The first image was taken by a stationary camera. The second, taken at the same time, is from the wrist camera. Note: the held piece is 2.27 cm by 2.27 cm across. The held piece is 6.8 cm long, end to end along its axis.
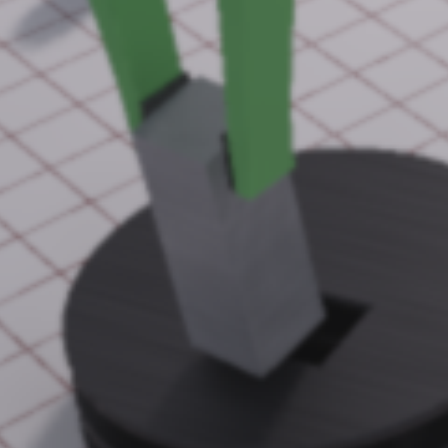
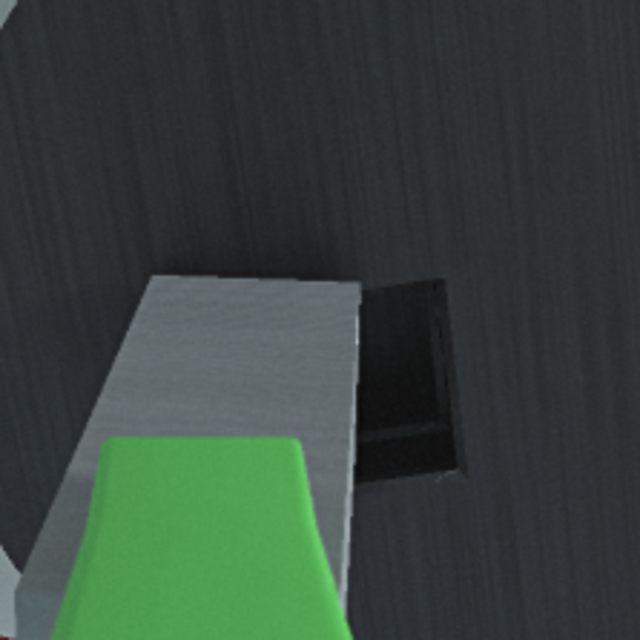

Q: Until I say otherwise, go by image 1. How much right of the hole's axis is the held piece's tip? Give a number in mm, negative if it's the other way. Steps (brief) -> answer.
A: Tip at (258, 330), hole at (303, 323)
Gap along the axis ≈ 4.0 mm
Pushed straight in, it lands at (260, 343)
Its miss has a component of 45.9 px left
Scale that way ≈ 4.22 px/mm
Offset = 45.9 / 4.22 = 10.9 mm
Answer: -10.9
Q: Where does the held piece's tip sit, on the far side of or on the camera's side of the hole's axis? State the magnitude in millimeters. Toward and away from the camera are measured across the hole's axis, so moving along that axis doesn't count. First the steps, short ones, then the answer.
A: Image 1: tip at (258, 330), hole at (303, 323)
Image 2: tip at (254, 375), hole at (348, 396)
Let g be the gap along the axis, d the offset away from image 1's camera, and s the offset to the right in image 1
s ≈ -10.9 mm
In image 1 it looks 0.4 mm out along the axis: 0.78 g + 0.63 d + 0.01 s = 0.4
In image 2 it looks -9.6 mm across the axis (right is positive): 0.83 d + 0.56 s = -9.6
Solving: g = 4.1 mm, d = -4.2 mm
Answer: Camera's side, 4.2 mm
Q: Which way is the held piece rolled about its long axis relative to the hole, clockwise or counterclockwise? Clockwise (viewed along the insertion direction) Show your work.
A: Across its tip, its midline runs from (226, 360) to (288, 300)
Matched to the hole, that would run from (232, 363) to (282, 298)
So it's rolled about 9° clockwise
Answer: Clockwise
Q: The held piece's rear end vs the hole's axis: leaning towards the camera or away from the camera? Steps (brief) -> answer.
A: If it were straight, the held piece would be seen about 51° from end-on
It's seen about 46° from end-on
Its rear end leans 51 - 46 = 5° towards the camera, so its tip points away from the camera
Answer: Towards
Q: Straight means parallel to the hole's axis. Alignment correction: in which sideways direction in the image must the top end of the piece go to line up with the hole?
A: Right
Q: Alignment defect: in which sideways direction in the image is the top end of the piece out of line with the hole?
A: Left
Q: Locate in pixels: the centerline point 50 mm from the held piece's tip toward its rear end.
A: (217, 178)
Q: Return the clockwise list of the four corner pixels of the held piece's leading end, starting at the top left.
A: (191, 344), (253, 284), (324, 316), (262, 377)
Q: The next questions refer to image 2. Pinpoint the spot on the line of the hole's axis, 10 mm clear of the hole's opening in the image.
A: (355, 432)
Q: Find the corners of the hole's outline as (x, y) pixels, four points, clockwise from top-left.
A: (232, 318), (437, 286), (459, 473), (262, 501)
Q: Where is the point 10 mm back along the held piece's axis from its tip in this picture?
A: (246, 411)
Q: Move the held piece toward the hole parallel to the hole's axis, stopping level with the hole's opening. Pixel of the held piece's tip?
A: (253, 362)
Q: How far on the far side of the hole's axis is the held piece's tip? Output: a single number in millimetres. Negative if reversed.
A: -6.0
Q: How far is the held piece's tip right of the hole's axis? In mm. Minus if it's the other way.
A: -10.0
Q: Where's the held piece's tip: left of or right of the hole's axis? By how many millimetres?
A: Left, 10.0 mm
